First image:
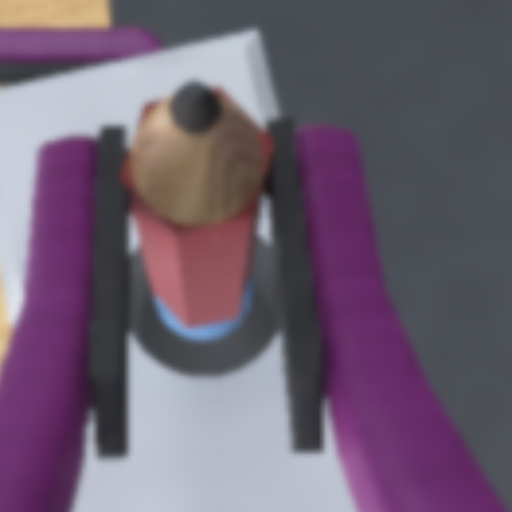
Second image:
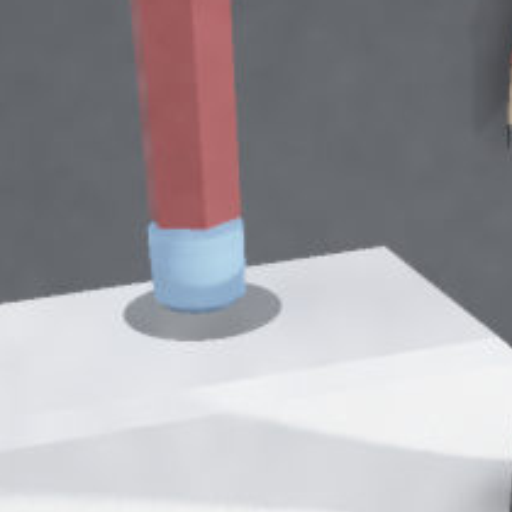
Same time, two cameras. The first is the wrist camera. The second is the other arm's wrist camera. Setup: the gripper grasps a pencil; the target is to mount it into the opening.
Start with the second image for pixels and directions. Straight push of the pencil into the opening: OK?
Yes. It's lined up and straight, so push it straight in.
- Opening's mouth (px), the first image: (203, 294)
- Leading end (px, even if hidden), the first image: (203, 291)
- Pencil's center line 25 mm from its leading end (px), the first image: (201, 259)
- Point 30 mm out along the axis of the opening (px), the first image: (201, 256)
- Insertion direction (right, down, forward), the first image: [0.08, 0.23, 0.97]
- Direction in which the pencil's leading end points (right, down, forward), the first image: [0.08, 0.24, 0.97]
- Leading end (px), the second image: (200, 299)
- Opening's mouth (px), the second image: (202, 308)
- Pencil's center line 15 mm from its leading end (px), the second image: (190, 161)
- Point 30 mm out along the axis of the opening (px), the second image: (182, 16)
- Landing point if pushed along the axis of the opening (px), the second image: (201, 308)
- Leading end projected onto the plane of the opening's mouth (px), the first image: (203, 293)
